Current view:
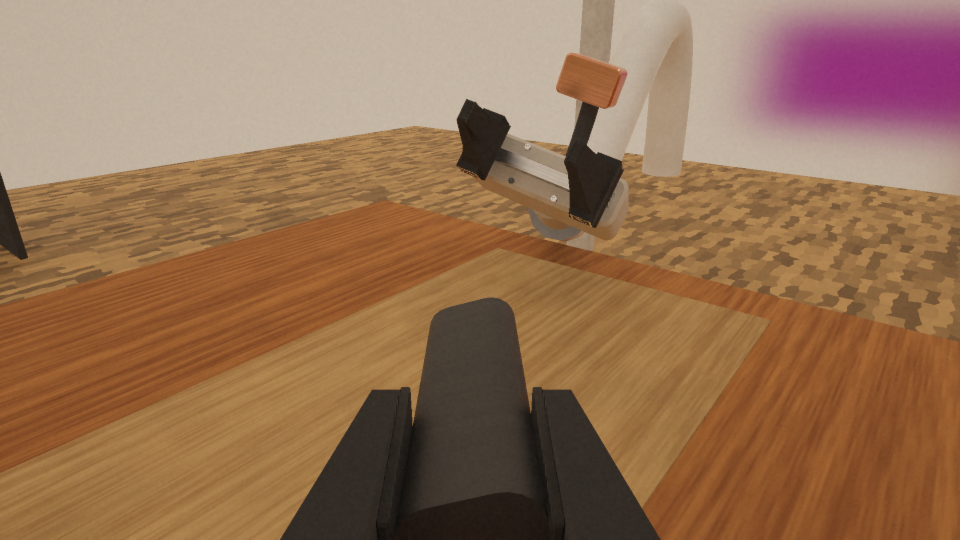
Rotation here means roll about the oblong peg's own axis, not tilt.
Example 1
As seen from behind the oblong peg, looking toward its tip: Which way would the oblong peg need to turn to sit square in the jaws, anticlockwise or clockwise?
Clockwise

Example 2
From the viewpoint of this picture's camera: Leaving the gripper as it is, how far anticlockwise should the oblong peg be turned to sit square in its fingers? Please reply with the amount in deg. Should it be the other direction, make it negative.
-15.3

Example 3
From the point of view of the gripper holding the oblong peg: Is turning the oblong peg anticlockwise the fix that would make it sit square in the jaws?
No

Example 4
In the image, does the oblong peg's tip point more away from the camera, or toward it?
Away
